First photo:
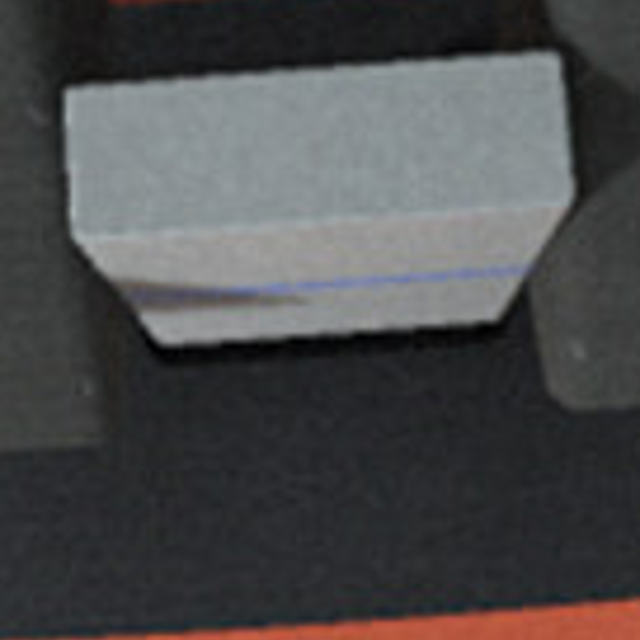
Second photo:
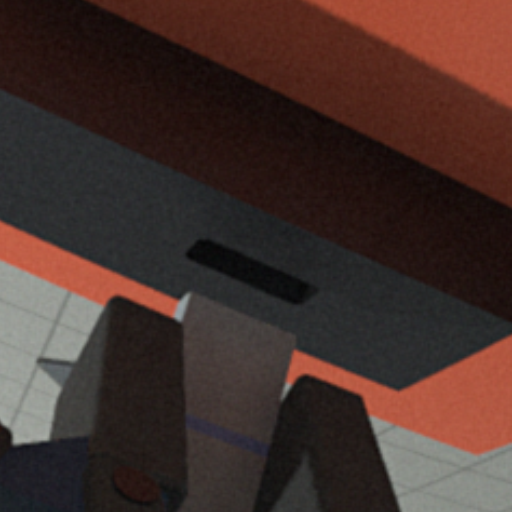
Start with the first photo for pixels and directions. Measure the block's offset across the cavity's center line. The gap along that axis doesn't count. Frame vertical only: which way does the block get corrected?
Toward the top
